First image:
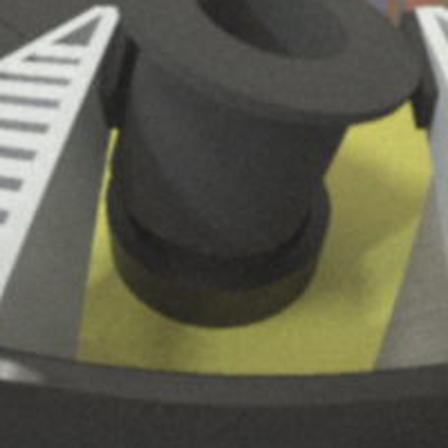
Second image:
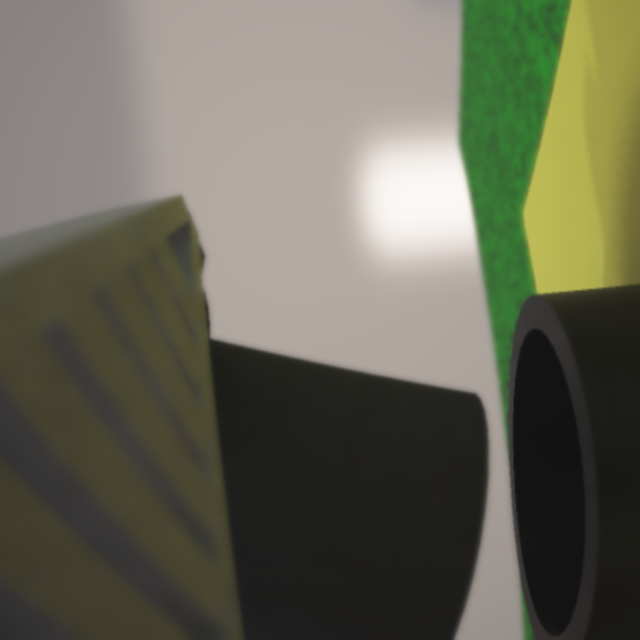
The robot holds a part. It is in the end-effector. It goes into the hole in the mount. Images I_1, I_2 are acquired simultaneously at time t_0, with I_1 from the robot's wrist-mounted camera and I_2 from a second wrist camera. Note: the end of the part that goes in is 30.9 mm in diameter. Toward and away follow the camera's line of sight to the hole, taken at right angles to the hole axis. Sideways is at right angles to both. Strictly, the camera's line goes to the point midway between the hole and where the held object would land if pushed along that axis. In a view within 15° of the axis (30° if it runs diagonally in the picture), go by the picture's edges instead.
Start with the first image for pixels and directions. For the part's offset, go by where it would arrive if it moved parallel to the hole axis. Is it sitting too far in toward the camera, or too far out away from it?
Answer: Too far in toward the camera

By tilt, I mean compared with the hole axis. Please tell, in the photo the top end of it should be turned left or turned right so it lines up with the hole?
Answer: left

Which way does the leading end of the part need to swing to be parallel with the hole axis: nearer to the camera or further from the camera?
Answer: further

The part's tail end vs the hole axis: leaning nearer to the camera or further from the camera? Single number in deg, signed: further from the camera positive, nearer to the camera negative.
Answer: 8
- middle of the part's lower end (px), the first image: (208, 180)
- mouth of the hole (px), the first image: (218, 198)
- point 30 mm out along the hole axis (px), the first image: (228, 69)
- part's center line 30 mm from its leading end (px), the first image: (270, 21)
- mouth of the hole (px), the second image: (541, 482)
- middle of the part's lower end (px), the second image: (439, 543)
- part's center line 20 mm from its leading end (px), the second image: (238, 503)
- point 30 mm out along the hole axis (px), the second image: (245, 499)
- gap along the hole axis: 10.7 mm
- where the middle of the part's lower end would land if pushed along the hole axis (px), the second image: (546, 532)
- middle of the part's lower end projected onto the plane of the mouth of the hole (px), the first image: (206, 219)

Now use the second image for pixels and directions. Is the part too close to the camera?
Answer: Yes.

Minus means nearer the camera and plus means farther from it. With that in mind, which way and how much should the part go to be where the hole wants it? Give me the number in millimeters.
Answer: +0.7 mm
